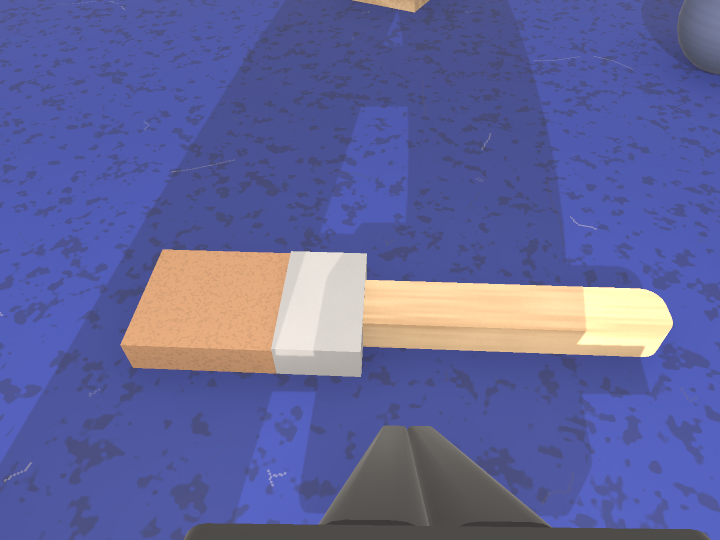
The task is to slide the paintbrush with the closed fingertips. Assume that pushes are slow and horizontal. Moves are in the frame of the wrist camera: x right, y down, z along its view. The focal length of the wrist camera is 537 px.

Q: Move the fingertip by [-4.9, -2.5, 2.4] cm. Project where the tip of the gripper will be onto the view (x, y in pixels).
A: [242, 329]

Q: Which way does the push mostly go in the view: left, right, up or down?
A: left

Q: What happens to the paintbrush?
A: It slides, and turns clockwise by about 5° (seen from above).

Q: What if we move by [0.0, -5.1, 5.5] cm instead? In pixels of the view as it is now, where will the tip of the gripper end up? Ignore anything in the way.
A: [394, 247]
